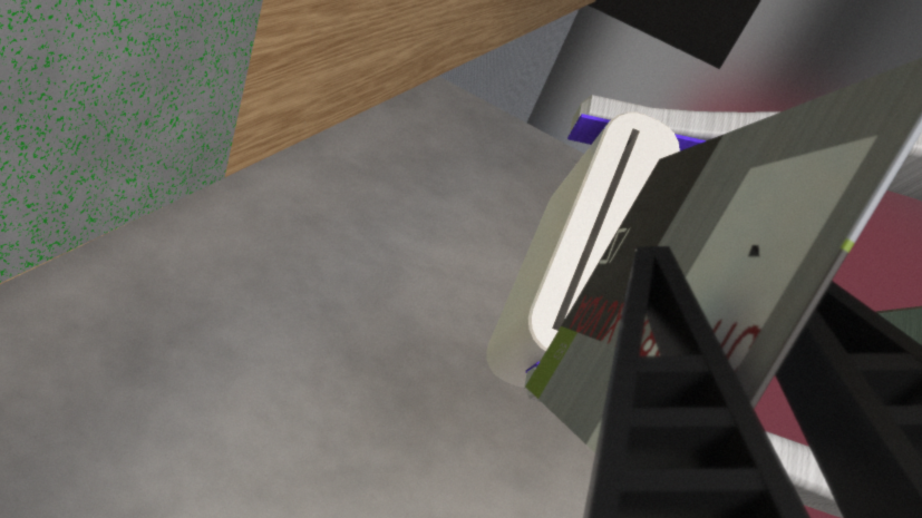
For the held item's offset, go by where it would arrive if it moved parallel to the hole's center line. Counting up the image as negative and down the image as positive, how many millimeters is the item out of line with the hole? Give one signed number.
+17.3 mm
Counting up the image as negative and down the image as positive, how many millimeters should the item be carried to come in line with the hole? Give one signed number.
-17.3 mm
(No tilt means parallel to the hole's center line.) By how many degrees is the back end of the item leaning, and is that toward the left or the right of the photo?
4°, toward the left.
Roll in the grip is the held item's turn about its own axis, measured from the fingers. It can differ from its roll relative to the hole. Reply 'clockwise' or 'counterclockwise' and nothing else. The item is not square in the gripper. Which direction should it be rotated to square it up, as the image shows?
counterclockwise
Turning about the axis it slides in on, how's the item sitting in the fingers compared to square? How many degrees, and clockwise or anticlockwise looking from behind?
30 degrees clockwise
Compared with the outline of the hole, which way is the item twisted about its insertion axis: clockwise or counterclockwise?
It's twisted clockwise.
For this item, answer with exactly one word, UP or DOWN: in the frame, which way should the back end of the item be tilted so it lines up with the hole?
UP
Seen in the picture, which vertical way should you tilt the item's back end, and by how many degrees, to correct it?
Up, 15°
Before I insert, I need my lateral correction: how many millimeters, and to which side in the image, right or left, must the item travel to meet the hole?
8.8 mm, right
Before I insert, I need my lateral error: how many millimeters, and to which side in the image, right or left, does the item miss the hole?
8.8 mm, left
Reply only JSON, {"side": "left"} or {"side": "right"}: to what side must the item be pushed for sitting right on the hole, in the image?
{"side": "right"}
